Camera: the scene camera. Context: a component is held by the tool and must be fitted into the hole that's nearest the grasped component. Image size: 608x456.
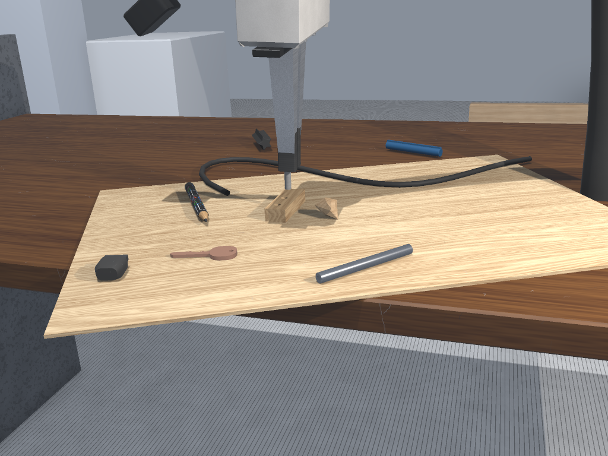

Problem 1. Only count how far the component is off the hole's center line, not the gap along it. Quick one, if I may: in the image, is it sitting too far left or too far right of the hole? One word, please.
right
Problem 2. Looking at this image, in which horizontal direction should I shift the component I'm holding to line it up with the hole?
To the left.
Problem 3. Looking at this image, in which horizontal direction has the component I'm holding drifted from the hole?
To the right.
